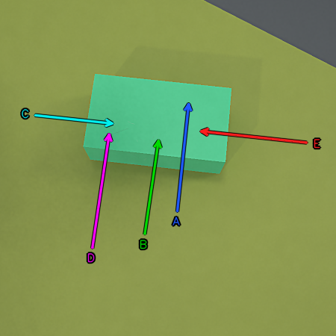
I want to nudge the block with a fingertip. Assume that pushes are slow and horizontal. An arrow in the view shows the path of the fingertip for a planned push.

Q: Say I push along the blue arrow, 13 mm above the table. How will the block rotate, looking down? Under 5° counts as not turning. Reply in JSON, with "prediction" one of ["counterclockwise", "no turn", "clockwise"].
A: {"prediction": "counterclockwise"}
